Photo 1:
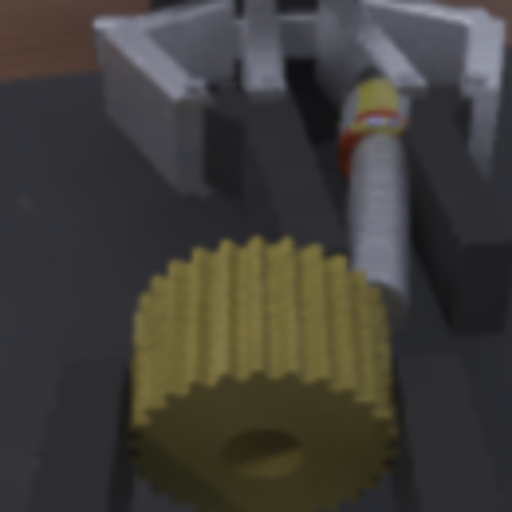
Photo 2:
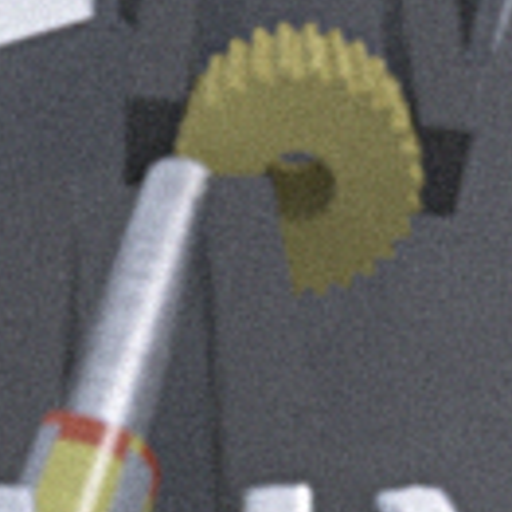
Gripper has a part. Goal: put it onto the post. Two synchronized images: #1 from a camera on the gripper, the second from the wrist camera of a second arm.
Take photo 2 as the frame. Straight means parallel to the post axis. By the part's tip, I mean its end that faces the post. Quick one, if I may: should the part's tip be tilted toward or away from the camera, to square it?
Away

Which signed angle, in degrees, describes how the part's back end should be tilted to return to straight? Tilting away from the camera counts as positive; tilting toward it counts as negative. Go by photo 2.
-15.1°

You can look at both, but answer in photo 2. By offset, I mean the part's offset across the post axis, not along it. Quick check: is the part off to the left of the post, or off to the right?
It's off to the right.

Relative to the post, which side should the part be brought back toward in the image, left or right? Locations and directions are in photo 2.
Left

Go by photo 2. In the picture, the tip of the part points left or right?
right

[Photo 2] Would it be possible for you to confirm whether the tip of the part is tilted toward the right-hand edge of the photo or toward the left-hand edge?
It is tilted toward the right-hand edge.
